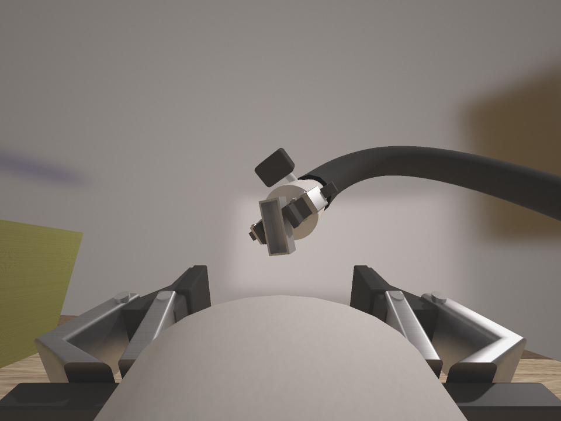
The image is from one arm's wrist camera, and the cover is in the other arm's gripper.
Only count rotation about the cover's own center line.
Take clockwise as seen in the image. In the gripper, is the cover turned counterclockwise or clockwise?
clockwise

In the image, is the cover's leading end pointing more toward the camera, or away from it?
toward

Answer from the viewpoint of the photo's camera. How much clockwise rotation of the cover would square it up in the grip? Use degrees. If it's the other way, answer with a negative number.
-19
